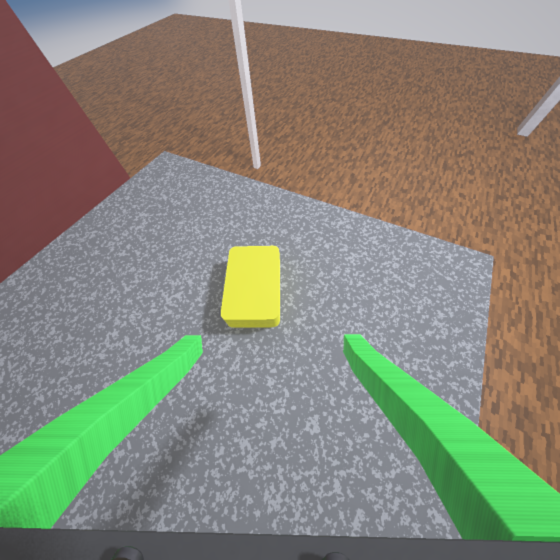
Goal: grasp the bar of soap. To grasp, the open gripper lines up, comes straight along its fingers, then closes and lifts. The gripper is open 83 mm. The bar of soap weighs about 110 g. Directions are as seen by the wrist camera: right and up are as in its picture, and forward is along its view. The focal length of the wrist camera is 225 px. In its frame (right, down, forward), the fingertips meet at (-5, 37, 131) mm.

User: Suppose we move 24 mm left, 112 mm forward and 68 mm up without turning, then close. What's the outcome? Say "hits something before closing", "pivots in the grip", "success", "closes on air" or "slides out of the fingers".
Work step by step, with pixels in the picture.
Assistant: Open fingertips: (215, 252) and (291, 251)
Their height above the table: 42 mm
Way in: clear.
Between the pads: nothing. They close 16 mm short of it.
Answer: closes on air
